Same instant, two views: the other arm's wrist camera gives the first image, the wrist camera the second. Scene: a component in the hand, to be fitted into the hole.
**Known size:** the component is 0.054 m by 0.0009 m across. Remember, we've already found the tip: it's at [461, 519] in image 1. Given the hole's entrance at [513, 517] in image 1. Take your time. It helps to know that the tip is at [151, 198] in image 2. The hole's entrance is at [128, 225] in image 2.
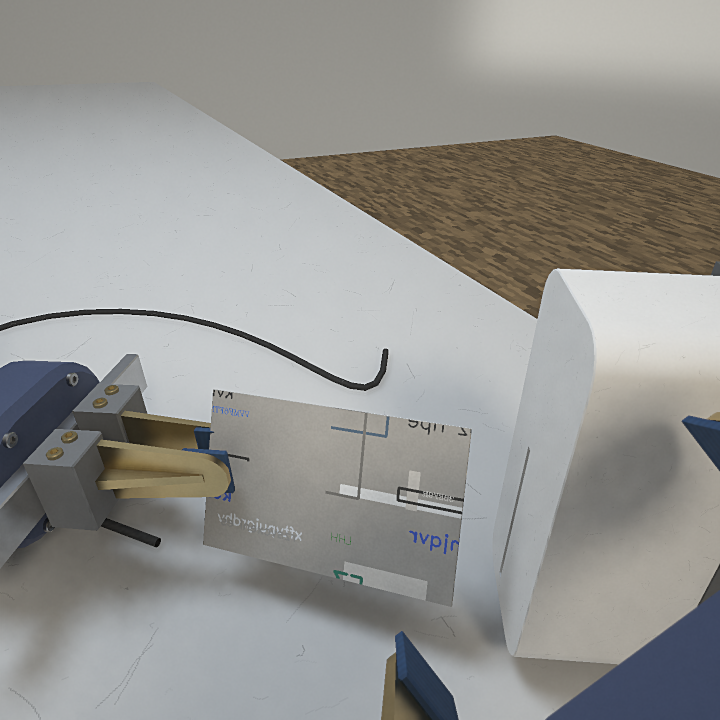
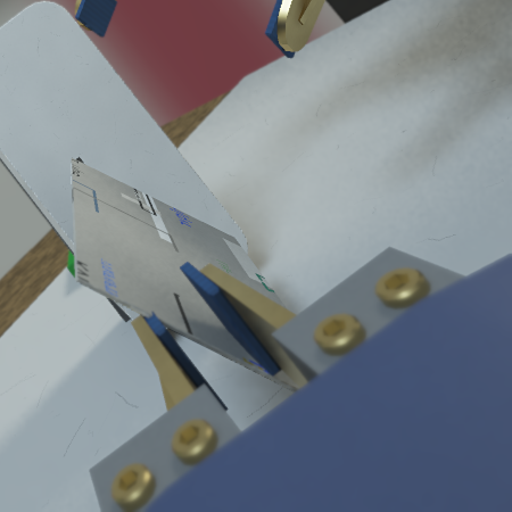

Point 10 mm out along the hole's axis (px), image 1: [480, 515]
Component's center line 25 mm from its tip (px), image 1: [380, 502]
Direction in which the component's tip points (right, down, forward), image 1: [0.94, 0.12, -0.31]
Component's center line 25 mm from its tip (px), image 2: [164, 227]
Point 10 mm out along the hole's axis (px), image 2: [137, 228]
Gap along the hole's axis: 17.4 mm
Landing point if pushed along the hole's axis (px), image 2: [135, 194]
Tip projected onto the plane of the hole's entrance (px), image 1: [521, 522]

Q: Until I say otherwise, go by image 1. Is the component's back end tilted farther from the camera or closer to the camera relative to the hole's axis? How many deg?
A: 14° farther

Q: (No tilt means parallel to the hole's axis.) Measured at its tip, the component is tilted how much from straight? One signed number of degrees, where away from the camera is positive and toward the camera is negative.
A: -14°

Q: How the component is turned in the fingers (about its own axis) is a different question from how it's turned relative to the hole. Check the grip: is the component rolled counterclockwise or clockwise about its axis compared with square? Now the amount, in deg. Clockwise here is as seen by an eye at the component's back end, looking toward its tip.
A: 27° counterclockwise

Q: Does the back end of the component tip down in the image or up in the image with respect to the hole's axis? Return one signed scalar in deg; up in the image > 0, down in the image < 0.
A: 8

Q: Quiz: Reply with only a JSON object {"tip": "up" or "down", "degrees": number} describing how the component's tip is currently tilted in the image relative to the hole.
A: {"tip": "down", "degrees": 8}

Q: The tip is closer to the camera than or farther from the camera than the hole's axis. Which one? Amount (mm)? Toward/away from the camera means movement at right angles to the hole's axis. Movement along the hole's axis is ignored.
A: 10.4 mm closer

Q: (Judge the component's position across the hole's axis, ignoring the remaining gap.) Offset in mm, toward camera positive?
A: 10.4 mm

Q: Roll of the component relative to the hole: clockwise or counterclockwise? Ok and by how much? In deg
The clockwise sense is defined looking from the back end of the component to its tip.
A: 26° counterclockwise

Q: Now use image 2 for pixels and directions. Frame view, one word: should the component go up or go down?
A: down
